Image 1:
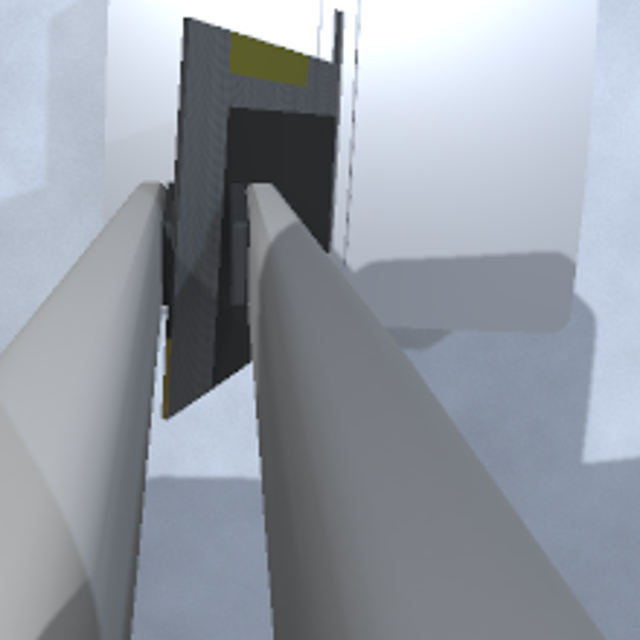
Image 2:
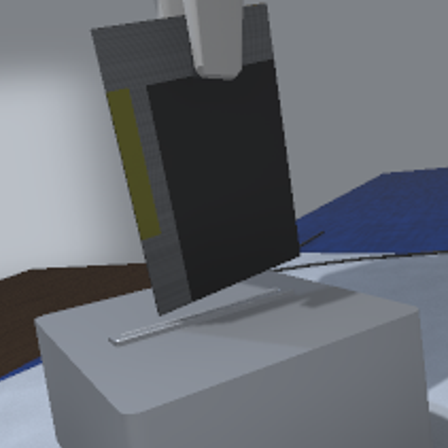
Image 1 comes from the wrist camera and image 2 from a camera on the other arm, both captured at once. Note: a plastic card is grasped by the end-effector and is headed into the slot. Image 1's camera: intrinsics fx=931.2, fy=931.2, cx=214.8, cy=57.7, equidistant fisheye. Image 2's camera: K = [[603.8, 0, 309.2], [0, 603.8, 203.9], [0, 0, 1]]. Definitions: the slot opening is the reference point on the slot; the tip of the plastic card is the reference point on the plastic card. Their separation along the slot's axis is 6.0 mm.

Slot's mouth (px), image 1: (333, 134)
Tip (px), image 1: (330, 188)
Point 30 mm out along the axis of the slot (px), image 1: (327, 157)
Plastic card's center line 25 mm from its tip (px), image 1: (299, 195)
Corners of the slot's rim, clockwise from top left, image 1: (335, 15), (342, 16), (330, 249), (324, 248)
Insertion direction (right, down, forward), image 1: [0.17, -0.07, 0.98]
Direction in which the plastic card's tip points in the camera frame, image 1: [0.35, 0.08, 0.93]
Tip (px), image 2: (234, 284)
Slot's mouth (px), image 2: (207, 310)
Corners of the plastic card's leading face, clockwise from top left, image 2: (162, 314), (296, 257), (297, 257), (163, 315)
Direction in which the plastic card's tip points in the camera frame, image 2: [0.12, 0.93, 0.36]
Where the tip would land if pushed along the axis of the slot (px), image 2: (237, 301)
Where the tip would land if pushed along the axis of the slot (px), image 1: (331, 182)
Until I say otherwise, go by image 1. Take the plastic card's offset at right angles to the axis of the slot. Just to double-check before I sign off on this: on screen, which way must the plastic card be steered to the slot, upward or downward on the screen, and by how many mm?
Upward, 11.0 mm
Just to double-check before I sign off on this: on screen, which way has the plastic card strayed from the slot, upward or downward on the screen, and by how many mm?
Downward, 11.0 mm
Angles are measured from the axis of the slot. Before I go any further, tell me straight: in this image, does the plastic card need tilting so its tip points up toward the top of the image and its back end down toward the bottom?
Yes
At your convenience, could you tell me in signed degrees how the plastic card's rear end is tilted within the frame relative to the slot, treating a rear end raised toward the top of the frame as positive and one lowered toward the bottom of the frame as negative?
+8°
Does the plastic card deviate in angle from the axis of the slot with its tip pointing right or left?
Right
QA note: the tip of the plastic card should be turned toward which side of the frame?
Left
